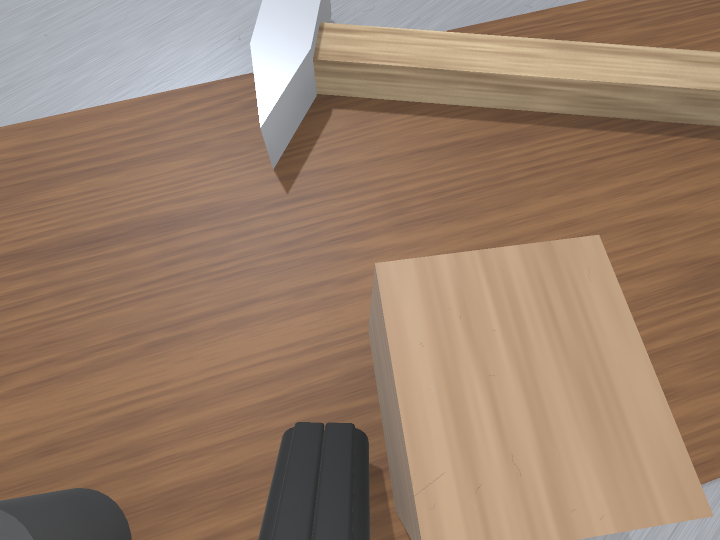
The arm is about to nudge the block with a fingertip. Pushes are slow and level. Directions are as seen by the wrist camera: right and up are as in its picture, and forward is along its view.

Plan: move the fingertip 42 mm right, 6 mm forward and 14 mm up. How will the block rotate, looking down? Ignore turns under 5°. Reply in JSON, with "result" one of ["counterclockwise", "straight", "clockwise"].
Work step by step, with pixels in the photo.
The push goes from (325, 452) to (452, 401).
In the photo, it goes mostly right.
The center of mass is at (483, 391). Projected to the push's height, it's at (465, 398).
The push's line passes through the center of mass.
Pushing right, through the center of mass, slides it with almost no turn.
Answer: {"result": "straight"}
